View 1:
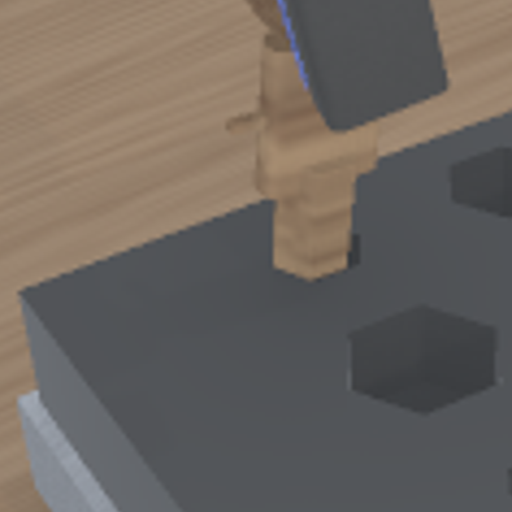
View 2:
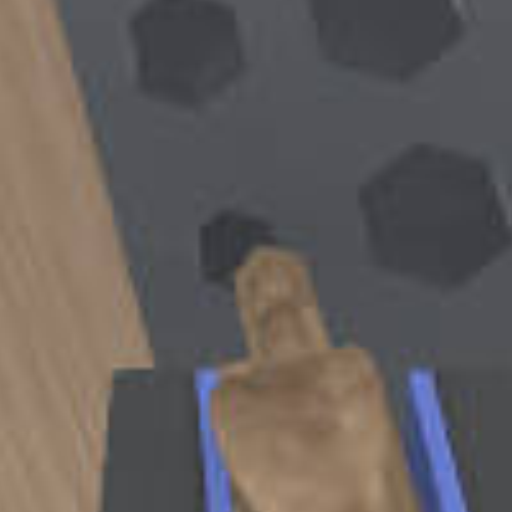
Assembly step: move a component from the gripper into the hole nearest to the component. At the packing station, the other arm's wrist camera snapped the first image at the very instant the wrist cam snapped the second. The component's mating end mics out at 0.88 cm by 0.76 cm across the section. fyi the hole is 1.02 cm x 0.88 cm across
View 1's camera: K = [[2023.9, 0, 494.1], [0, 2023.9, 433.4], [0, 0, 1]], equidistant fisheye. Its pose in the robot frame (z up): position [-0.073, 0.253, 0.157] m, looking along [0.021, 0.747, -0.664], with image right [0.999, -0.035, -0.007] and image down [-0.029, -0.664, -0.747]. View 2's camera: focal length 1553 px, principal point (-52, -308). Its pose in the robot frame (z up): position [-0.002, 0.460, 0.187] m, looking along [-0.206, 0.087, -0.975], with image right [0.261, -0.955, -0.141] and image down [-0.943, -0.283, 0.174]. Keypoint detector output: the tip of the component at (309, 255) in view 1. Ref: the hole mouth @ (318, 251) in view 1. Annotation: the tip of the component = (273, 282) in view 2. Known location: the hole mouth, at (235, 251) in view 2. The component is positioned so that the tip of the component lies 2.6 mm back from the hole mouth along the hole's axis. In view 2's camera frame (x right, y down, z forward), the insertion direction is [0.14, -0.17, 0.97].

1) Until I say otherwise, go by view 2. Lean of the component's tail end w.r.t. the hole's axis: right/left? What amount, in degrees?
right, 3.0°

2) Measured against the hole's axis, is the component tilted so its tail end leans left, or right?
right

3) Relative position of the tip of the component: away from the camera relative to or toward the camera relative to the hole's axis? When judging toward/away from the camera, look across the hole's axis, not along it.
away

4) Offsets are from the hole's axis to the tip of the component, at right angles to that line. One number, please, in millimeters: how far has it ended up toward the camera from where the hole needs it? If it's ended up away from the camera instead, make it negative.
-2.3 mm

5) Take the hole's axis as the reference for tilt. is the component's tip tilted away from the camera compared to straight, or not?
yes

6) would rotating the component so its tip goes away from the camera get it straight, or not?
no
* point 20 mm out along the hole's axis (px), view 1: (307, 92)
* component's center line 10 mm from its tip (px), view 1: (315, 177)
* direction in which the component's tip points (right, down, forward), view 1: [-0.12, 0.74, 0.66]
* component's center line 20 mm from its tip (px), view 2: (295, 374)
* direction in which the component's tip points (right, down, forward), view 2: [0.10, -0.06, 0.99]
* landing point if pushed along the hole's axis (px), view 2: (271, 269)
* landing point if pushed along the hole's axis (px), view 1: (310, 275)

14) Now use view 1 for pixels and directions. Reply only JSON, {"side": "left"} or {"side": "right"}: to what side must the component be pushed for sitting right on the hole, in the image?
{"side": "right"}

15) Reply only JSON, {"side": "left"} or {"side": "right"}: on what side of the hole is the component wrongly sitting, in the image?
{"side": "left"}
